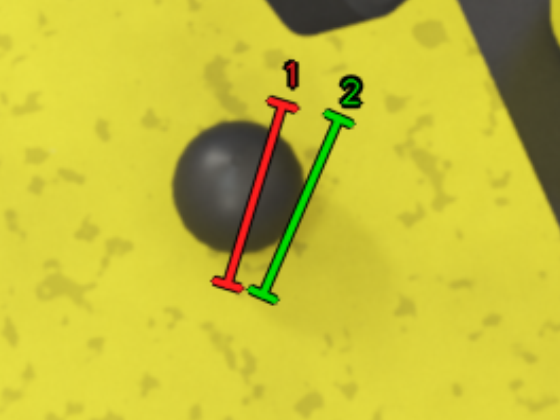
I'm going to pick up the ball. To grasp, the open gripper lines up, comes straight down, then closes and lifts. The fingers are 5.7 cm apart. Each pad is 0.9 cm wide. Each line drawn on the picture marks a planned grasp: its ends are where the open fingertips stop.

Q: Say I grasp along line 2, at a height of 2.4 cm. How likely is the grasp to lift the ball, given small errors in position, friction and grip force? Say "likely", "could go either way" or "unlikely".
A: unlikely
